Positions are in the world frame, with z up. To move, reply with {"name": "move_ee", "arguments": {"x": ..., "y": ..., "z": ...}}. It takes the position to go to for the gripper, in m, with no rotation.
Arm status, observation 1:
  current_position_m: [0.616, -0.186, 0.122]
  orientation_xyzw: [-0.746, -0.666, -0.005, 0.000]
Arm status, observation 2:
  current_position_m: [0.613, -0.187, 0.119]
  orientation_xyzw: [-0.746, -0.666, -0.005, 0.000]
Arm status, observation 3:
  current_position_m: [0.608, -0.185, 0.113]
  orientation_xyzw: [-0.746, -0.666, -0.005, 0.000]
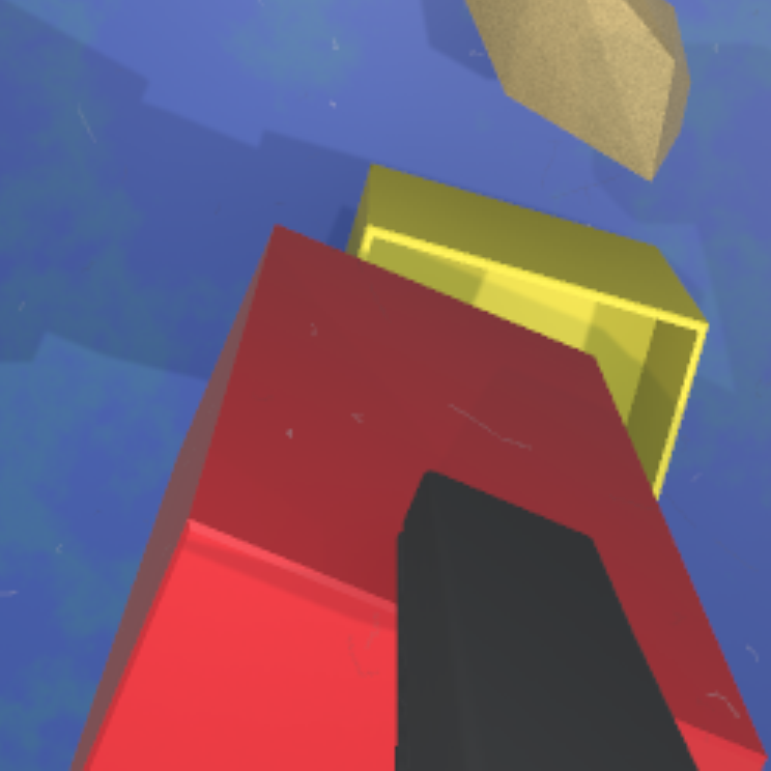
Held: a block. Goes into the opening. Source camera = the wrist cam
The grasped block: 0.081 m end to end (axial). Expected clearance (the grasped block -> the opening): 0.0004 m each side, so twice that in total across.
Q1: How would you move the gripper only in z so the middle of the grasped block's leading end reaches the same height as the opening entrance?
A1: {"name": "move_ee", "arguments": {"x": 0.608, "y": -0.185, "z": 0.107}}
